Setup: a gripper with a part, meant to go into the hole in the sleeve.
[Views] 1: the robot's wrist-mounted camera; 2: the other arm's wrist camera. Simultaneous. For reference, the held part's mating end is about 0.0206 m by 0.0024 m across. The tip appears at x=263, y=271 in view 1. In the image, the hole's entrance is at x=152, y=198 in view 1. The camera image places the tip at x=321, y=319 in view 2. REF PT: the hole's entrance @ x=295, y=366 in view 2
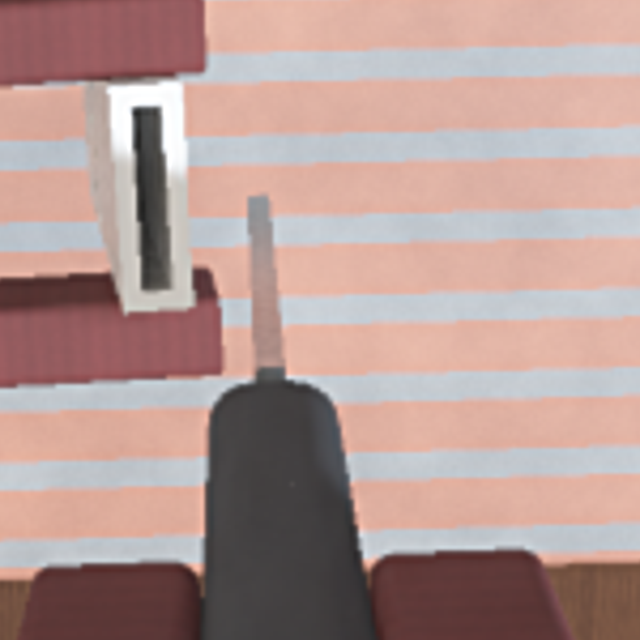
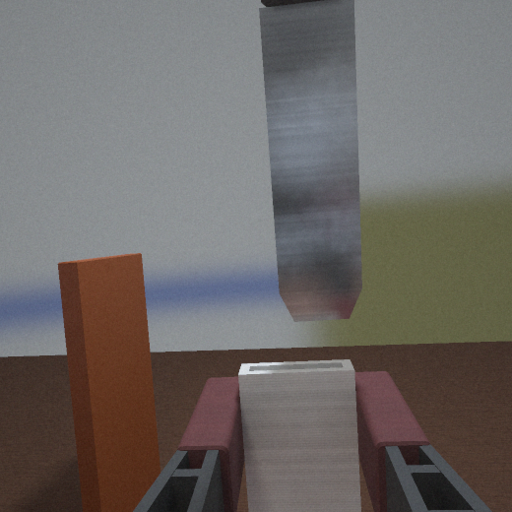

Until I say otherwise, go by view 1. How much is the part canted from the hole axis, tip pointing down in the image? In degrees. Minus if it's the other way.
0

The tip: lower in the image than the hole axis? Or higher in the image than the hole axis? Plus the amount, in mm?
lower, 7 mm

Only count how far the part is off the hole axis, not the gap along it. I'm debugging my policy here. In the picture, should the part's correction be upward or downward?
Upward

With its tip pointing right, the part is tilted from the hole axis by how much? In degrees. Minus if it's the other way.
7

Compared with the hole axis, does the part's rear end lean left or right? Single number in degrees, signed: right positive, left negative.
-7

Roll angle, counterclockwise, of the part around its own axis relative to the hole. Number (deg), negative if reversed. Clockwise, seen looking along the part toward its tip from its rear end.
1

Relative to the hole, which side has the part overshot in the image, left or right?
Right
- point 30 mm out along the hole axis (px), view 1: x=177, y=257
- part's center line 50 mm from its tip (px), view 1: x=272, y=406
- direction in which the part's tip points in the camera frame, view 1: [0.12, -0.16, 0.98]
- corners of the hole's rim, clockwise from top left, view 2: x=250, y=366, x=341, y=362, x=343, y=367, x=248, y=371
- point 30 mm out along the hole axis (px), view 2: x=287, y=240
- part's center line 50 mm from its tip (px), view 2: x=311, y=115
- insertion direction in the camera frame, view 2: [0.07, 0.99, 0.11]
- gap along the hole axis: 9 mm
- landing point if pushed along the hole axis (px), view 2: x=323, y=352
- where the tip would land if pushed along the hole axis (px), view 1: x=252, y=254
